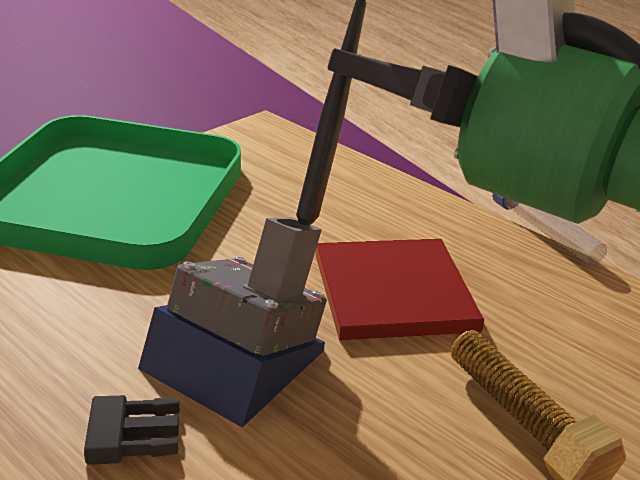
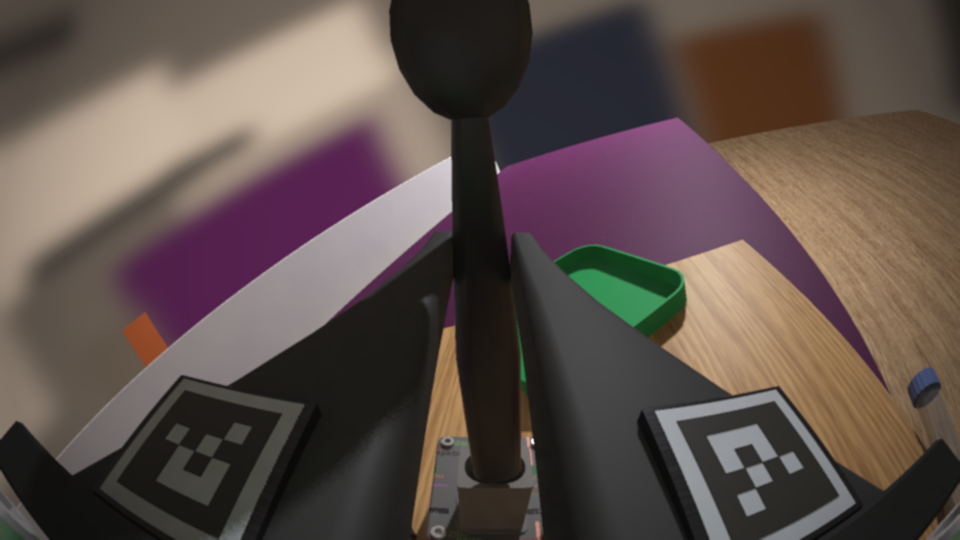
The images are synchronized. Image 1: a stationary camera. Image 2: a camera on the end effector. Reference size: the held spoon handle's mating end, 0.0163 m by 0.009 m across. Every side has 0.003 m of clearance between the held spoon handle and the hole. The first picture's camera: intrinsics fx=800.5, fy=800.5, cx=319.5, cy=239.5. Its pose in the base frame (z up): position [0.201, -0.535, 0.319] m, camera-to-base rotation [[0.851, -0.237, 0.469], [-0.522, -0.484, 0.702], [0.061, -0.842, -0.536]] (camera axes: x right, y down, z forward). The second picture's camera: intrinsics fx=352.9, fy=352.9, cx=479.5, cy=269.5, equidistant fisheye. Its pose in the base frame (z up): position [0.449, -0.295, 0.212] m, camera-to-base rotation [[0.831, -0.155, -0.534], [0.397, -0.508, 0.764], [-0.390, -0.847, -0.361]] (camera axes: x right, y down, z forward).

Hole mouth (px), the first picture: [294, 223]
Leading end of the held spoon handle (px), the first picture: [305, 222]
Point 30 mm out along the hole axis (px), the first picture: [311, 166]
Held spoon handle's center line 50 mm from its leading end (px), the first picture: [330, 126]
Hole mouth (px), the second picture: [495, 466]
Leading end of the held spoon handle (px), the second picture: [497, 475]
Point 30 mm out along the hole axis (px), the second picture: [499, 412]
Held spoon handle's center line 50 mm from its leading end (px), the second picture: [489, 369]
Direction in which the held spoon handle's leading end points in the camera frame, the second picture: [0.07, 0.91, 0.40]
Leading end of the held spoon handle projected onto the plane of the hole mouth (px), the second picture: [497, 479]
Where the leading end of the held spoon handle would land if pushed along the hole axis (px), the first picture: [304, 227]

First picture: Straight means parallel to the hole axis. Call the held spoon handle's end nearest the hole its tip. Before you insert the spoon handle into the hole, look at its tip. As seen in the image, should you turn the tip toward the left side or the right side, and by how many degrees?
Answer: The left side, 2 degrees

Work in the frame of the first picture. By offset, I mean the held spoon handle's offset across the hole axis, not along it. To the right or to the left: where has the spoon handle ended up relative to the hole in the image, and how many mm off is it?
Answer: To the right, 5.3 mm

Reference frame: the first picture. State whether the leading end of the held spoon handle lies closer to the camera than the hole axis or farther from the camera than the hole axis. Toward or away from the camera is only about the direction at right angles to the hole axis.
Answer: Closer

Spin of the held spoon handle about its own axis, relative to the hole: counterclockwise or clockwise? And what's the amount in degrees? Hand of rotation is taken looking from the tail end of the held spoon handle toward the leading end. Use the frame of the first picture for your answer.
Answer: Counterclockwise, 9°

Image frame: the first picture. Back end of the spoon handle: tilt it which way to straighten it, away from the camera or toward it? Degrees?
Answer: Away from the camera, 5°

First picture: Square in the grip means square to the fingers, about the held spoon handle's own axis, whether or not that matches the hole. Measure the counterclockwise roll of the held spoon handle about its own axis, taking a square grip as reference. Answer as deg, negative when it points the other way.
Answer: 9

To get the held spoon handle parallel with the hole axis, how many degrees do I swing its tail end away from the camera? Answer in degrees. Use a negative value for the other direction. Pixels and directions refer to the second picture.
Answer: 1
